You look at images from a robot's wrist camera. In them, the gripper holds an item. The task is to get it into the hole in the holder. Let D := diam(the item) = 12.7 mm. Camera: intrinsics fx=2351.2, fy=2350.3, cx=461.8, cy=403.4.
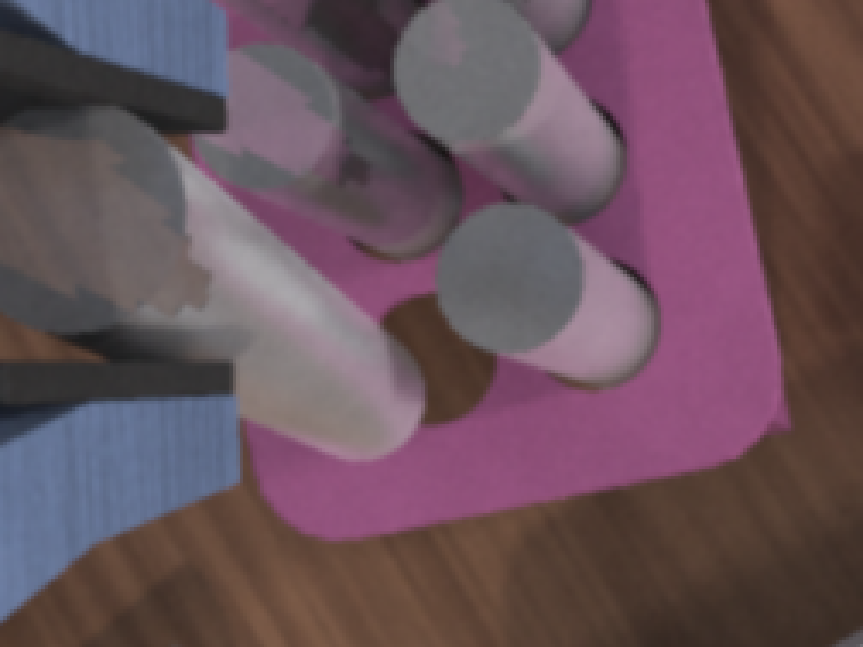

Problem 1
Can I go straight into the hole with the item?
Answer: Not yet. Tilt the item's tail end 4° left and 3° down in the image, pivoting on its tip. Move the item 1.2 mm right and 5.2 mm up in the image. Then slide it straight in.

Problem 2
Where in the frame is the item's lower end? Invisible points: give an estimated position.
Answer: (361, 396)

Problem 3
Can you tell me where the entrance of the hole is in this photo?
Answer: (430, 358)

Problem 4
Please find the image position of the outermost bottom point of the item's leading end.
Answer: (360, 455)

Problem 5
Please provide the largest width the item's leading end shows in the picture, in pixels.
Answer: 117 px

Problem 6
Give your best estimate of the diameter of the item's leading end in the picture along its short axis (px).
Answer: 115 px

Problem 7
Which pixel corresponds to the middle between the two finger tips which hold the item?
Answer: (150, 250)

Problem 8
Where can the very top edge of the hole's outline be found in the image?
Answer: (430, 291)

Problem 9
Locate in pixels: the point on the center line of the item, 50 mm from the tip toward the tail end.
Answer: (263, 335)

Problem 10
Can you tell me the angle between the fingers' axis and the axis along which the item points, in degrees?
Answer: 10°

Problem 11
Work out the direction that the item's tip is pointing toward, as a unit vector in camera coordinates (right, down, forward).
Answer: [0.11, 0.09, 0.99]

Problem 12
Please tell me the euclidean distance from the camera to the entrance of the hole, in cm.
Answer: 25.7 cm

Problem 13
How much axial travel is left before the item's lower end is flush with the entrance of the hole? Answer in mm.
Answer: Can't tell exactly when looking along the axis: roughly 19 to 45 mm. A side view would help.

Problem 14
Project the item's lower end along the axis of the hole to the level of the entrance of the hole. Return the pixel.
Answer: (420, 406)

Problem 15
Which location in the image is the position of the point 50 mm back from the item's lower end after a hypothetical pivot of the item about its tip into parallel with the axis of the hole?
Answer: (216, 372)
